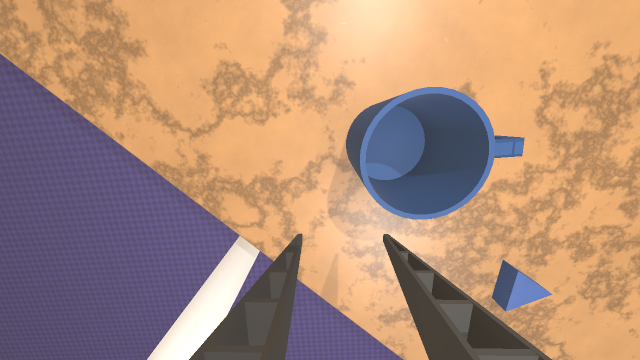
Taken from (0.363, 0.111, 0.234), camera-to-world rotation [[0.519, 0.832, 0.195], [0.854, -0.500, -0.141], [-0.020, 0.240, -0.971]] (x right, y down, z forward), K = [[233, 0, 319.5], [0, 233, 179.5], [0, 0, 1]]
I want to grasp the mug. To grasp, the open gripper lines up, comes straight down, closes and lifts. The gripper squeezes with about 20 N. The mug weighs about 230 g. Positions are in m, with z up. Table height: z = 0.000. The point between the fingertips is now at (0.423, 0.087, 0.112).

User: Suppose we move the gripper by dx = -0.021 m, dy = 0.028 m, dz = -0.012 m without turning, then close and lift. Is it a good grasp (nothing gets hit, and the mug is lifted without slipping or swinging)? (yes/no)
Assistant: no
